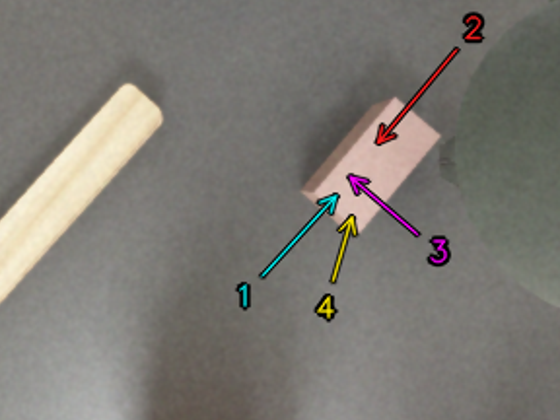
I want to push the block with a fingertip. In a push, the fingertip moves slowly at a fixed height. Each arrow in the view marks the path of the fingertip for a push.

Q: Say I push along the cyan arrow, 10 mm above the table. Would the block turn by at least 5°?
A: No
